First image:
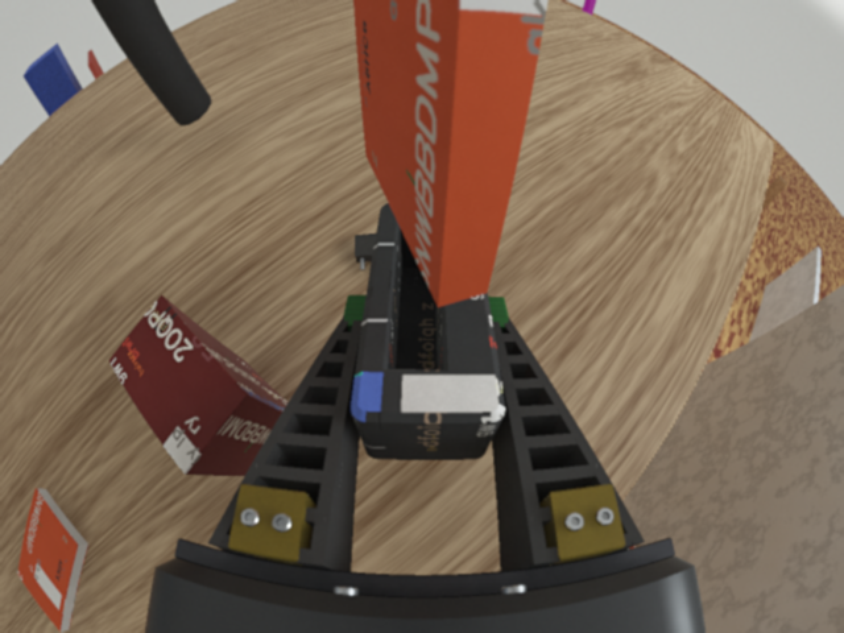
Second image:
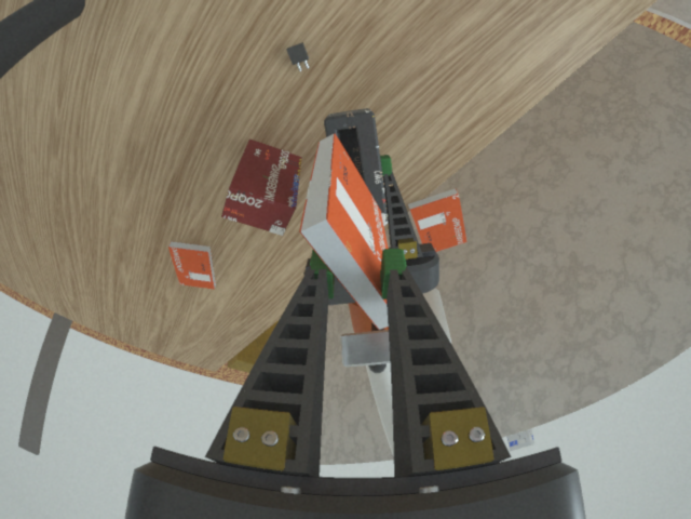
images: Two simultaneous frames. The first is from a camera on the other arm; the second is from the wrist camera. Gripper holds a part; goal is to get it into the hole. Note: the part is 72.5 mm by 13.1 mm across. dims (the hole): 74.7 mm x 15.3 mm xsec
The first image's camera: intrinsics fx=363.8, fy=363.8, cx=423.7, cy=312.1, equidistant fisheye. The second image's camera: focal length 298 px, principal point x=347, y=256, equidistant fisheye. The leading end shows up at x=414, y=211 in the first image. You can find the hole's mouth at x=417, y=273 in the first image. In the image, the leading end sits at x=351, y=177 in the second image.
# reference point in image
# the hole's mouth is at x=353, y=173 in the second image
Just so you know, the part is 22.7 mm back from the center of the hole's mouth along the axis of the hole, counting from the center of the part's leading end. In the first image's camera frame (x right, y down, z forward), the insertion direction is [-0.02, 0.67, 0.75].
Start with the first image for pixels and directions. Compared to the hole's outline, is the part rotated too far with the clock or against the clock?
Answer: against
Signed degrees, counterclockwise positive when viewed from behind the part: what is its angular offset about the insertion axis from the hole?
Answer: +20
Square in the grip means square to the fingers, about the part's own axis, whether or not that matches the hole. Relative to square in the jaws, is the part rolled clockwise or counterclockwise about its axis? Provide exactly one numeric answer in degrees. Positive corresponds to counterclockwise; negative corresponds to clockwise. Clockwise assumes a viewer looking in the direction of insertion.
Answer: 29
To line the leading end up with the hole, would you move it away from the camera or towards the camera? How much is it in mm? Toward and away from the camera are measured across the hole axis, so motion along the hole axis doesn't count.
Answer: Towards, 3 mm
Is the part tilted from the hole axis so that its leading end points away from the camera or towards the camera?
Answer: Away
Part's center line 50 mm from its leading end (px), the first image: x=414, y=48
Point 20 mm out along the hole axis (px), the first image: x=417, y=225
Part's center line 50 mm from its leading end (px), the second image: x=353, y=212
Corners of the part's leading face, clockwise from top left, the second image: x=320, y=141, x=334, y=134, x=379, y=210, x=366, y=216
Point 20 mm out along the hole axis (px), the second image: x=353, y=180
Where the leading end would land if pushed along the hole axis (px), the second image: x=351, y=169
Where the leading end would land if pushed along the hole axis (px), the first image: x=414, y=267
